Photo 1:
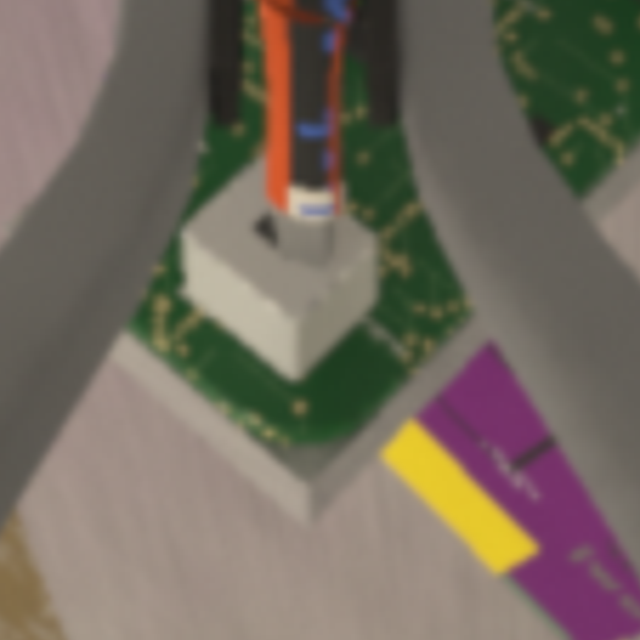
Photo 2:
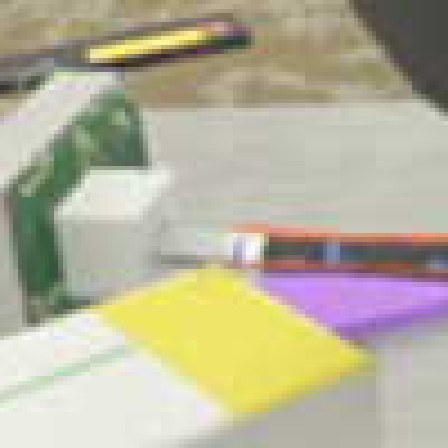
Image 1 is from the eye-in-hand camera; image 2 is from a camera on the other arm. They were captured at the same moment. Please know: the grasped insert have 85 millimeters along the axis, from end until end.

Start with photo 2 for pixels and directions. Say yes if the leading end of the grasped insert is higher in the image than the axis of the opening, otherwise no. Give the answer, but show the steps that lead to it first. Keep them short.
Leading end at (156, 247), opening at (163, 236)
Gap along the axis ≈ 0.2 mm
Pushed straight in, it lands at (155, 247)
Its miss has a component of 11.0 px toward the bottom of the picture
Scale that way ≈ 7.55 px/mm
Offset = 11.0 / 7.55 = 1.5 mm
Answer: No
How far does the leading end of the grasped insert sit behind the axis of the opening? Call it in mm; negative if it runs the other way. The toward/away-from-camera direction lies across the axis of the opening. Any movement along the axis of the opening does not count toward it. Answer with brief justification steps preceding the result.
Photo 2: leading end at (156, 247), opening at (163, 236)
Photo 1: leading end at (305, 253), opening at (279, 234)
Let g be the gap along the axis, d the offset away from photo 2's camera, and s the offset downward in photo 2
s ≈ 1.5 mm
In photo 2 it looks -0.9 mm out along the axis: 0.94 g + 0.35 d = -0.9
In photo 1 it looks -1.8 mm out along the axis: 0.5 g + 0.81 d + 0.31 s = -1.8
Solving: g = 0.1 mm, d = -2.9 mm
Answer: -2.9
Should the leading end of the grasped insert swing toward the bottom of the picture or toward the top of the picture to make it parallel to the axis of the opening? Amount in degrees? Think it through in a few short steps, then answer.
Leading end at (156, 247)
30 mm back along its center line: (372, 255)
If it were straight, that would be at (372, 255)
The difference has a component of 0.0 px toward the top of the picture
At about 7.88 px/mm, that's 0.0 / 7.88 = 0.0 mm
Its back end leans asin(0.0 / 30) = 0° that way
Answer: 0°
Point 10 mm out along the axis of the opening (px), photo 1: (278, 180)
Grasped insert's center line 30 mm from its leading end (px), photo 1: (304, 79)
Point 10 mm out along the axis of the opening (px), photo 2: (232, 238)
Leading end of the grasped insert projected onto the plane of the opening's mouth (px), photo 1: (305, 254)
